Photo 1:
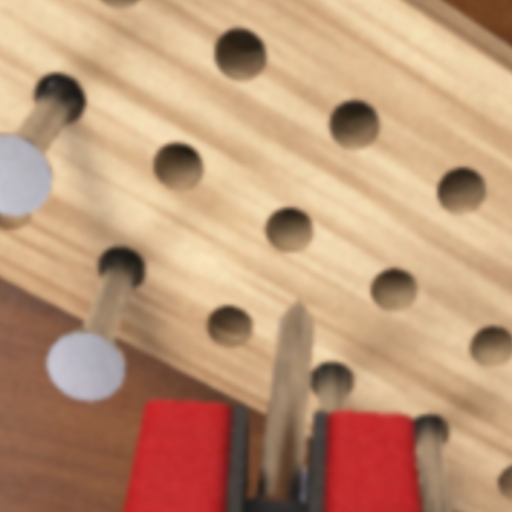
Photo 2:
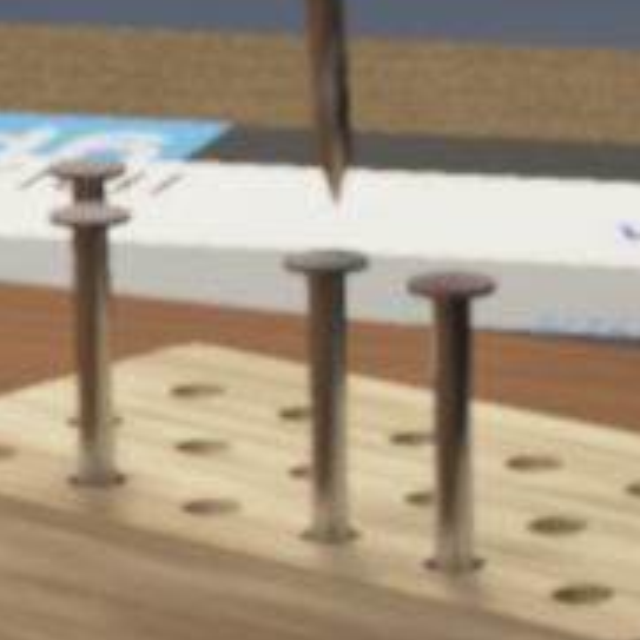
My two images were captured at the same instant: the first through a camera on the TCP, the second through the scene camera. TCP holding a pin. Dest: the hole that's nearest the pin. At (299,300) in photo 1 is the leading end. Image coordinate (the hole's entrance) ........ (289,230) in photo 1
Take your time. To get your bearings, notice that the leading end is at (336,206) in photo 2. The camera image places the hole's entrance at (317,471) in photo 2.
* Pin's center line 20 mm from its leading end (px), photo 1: (290,380)
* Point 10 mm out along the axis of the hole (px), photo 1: (287,255)
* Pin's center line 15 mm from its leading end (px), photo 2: (330,84)
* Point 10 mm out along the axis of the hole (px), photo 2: (315,392)
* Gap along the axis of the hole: 3.2 cm
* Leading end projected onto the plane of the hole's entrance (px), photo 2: (340,465)
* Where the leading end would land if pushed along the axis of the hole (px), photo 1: (304,210)
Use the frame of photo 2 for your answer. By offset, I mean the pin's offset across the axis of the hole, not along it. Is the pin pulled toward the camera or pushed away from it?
pushed
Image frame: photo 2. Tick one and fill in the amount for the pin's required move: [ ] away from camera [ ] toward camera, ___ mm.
Toward camera, 3 mm
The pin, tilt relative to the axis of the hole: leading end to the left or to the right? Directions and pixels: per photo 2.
Right
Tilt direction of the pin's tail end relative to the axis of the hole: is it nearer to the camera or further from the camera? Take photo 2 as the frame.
Nearer
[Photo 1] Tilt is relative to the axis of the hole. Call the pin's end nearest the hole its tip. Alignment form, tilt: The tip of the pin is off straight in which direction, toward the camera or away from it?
The tip is off straight by 3° toward the camera.
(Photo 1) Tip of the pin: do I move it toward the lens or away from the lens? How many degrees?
Away from the lens, 3°
